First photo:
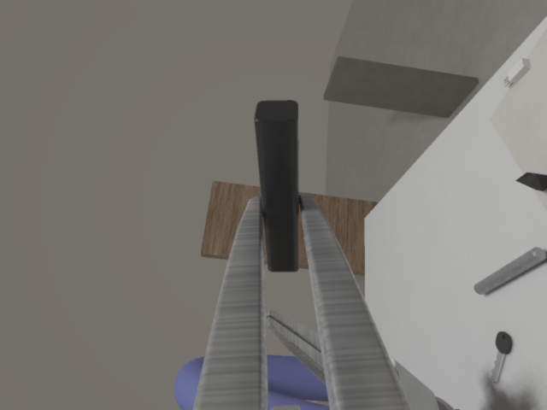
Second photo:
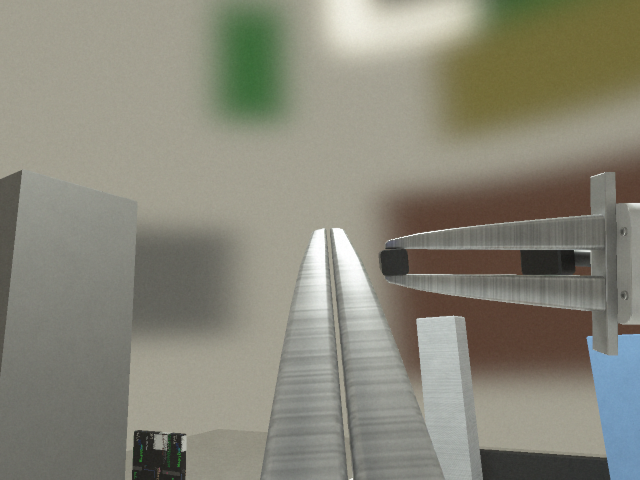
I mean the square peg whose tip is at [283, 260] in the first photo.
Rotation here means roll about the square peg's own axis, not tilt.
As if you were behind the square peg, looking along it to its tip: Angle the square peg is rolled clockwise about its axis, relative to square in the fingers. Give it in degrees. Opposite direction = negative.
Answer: 5
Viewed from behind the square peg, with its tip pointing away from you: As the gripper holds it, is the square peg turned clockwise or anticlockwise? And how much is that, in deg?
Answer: Clockwise, 5°
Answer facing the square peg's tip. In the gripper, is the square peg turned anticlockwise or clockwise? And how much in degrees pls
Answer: Anticlockwise, 5°
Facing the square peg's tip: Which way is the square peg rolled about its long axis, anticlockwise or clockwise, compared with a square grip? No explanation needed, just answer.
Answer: Anticlockwise
